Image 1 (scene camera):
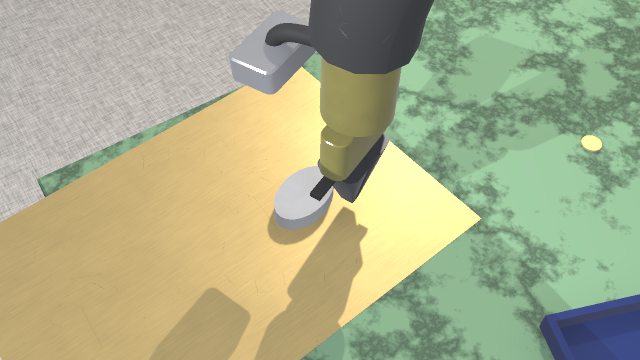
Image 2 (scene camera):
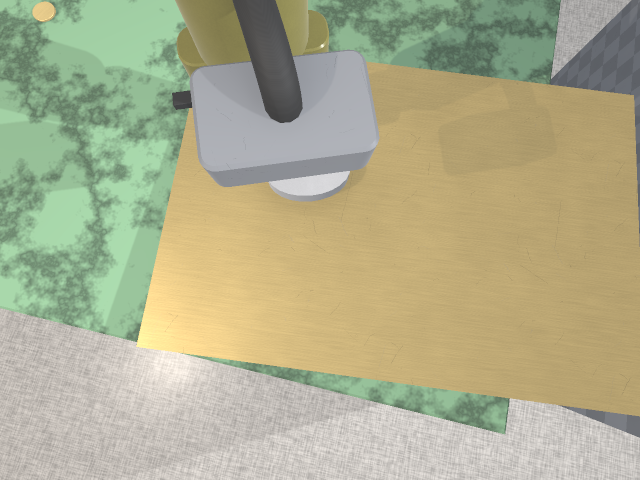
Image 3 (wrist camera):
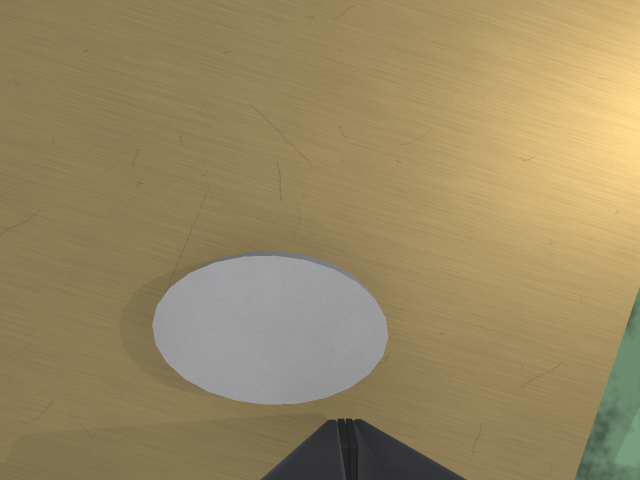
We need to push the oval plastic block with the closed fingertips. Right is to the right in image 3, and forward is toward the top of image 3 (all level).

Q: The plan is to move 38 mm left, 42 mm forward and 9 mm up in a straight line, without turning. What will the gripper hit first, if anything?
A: The oval plastic block
